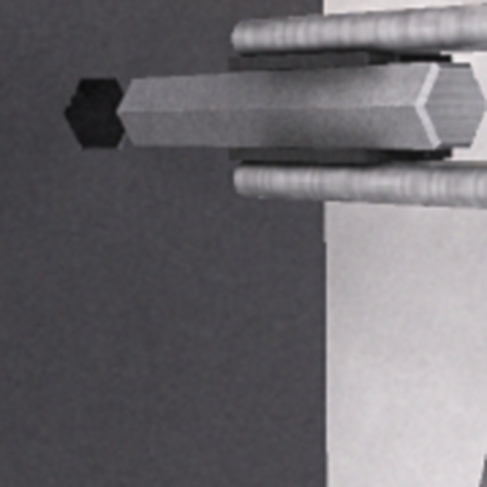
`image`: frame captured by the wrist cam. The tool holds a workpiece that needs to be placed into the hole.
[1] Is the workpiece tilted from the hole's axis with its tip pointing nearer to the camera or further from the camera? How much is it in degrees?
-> 0°
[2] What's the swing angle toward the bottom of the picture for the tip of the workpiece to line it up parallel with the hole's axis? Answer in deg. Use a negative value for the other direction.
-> 0
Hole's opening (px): (101, 113)
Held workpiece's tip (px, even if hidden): (147, 112)
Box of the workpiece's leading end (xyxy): [120, 83, 172, 140]
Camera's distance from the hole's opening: 15.4 cm
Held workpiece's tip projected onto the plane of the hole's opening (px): (101, 112)
